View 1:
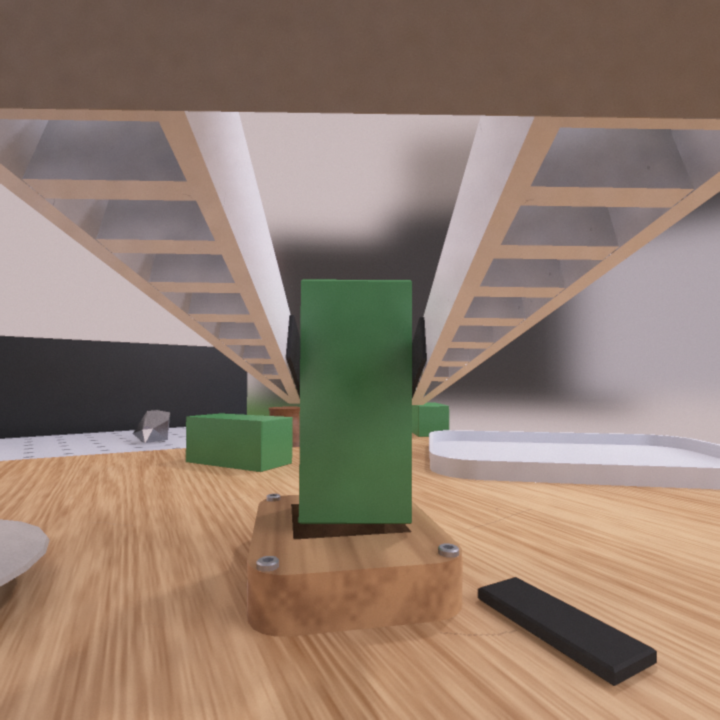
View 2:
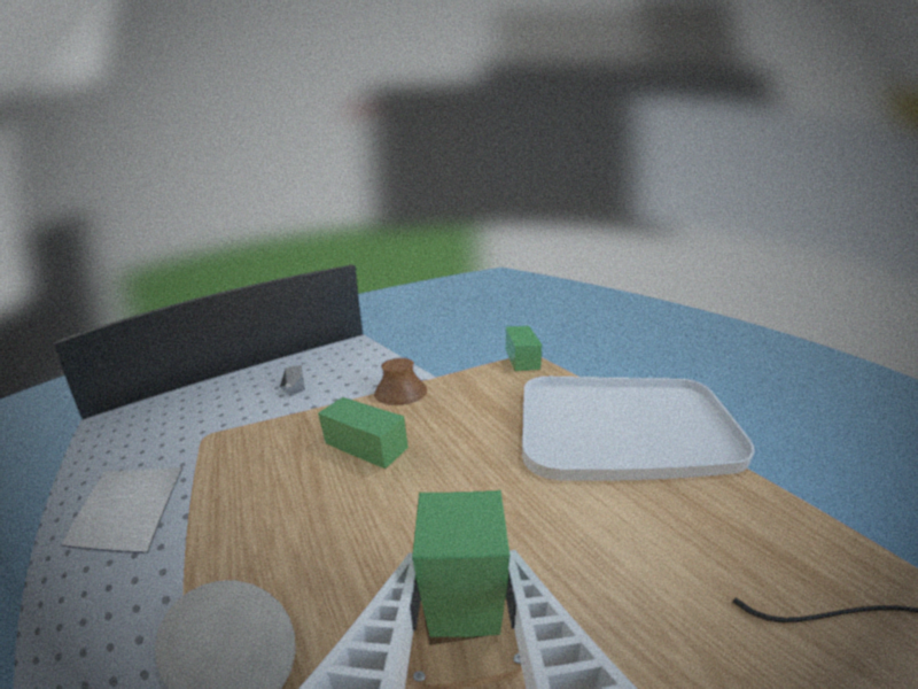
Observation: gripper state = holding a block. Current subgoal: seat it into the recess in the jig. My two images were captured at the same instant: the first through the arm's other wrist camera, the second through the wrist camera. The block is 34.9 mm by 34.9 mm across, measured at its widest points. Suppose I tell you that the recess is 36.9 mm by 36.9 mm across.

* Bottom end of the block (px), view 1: (355, 507)
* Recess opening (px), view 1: (345, 516)
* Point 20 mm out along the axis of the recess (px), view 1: (345, 459)
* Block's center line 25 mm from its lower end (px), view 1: (355, 435)
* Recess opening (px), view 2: (458, 611)
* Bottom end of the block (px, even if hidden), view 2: (464, 608)
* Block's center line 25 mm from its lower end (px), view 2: (463, 586)
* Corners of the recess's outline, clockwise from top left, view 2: (420, 589), (484, 579), (500, 633), (428, 645)
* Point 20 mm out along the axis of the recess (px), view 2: (456, 594)
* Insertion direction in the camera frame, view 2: [0.03, 0.93, 0.37]
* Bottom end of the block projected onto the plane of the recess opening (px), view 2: (464, 611)
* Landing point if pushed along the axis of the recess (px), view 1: (355, 517)
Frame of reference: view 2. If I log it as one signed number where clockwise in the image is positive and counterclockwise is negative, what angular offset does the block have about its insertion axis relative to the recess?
10°
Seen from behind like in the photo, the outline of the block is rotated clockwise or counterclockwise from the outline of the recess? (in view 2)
clockwise
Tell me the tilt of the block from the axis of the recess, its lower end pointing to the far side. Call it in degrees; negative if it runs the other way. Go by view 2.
0
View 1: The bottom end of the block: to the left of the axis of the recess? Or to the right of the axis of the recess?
Right
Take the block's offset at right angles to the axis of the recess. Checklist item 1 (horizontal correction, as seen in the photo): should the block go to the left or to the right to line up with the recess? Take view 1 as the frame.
Left
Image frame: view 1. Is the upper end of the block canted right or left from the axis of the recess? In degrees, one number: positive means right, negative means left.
0
